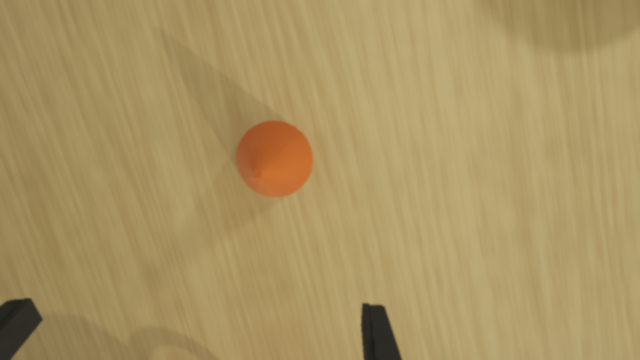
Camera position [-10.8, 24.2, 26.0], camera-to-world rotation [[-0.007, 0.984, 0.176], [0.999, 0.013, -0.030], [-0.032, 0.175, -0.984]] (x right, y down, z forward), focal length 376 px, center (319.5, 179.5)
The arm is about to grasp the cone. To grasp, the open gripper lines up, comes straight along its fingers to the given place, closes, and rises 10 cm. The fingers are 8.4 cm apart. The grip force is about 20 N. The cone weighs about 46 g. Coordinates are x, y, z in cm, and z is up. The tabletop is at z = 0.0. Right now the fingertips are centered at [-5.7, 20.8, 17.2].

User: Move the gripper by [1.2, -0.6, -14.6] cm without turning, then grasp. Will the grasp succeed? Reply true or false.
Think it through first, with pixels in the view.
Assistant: Open fingertips: [204, 210] and [333, 211]
Their height above the table: 2.5 cm
Way in: clear.
Between the pads: nothing. They close 1.3 cm to the side of it.
Answer: false

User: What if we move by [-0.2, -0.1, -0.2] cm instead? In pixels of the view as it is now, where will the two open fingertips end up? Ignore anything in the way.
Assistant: [38, 296] and [358, 301]

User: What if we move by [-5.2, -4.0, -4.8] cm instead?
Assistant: [14, 106] and [243, 106]
